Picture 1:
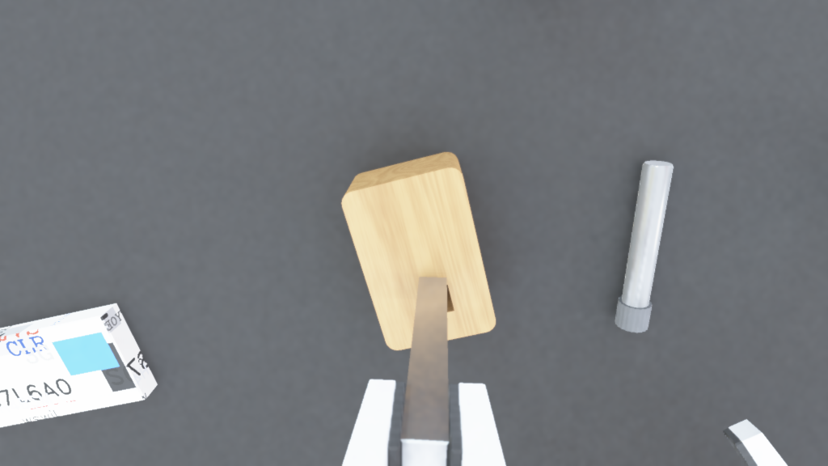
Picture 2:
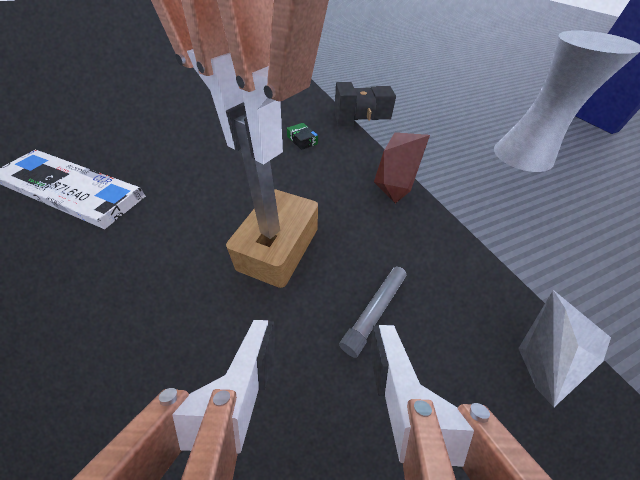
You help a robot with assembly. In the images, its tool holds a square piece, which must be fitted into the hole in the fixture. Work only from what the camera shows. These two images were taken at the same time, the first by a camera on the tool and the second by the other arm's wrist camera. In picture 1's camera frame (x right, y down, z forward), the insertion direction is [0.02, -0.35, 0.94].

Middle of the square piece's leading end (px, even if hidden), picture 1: (432, 289)
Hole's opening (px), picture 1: (436, 301)
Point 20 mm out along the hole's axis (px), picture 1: (437, 330)
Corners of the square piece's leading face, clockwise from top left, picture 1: (420, 277), (445, 278), (444, 300), (419, 299)
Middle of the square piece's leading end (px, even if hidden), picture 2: (270, 232)
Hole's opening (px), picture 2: (266, 238)
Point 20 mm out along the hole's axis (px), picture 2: (262, 218)
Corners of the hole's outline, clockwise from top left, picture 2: (263, 230), (277, 235), (269, 247), (255, 242)
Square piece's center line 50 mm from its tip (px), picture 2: (258, 171)
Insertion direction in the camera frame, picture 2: [-0.01, 0.64, 0.77]
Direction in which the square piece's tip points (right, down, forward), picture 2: [0.01, 0.67, 0.75]
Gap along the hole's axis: 1 mm
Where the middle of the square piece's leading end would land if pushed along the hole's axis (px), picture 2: (270, 233)
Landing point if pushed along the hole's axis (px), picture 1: (432, 287)
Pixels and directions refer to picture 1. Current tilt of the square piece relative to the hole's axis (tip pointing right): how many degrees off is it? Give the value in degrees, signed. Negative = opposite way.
2
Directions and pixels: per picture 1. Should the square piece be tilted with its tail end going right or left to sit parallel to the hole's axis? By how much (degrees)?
Right, 2°
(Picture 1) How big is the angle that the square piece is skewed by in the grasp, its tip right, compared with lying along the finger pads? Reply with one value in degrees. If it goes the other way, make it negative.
1
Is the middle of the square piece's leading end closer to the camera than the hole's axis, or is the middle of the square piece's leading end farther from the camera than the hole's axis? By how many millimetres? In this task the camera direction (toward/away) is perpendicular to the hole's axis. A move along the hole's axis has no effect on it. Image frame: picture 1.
Closer, 6 mm
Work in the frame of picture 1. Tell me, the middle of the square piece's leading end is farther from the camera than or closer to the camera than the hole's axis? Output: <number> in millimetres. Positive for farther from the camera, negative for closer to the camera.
-6
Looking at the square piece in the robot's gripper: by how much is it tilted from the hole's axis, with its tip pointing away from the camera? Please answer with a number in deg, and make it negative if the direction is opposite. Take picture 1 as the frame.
1
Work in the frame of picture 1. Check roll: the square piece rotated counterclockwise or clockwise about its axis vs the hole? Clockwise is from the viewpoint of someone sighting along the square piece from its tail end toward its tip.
Clockwise
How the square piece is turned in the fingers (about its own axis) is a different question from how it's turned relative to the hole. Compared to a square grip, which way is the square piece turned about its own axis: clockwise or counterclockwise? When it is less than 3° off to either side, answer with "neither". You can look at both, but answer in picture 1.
neither
